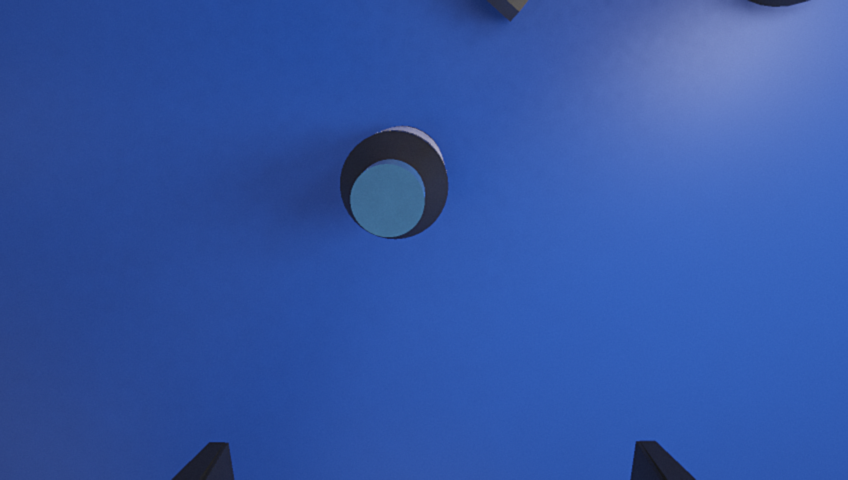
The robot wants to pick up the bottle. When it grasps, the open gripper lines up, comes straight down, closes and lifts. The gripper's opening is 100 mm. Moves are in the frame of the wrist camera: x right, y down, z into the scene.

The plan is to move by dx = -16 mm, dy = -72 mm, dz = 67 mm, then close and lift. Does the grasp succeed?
Yes

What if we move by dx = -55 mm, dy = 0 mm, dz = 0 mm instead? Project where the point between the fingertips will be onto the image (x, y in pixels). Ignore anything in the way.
(210, 462)

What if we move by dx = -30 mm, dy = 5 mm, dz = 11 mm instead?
(320, 461)
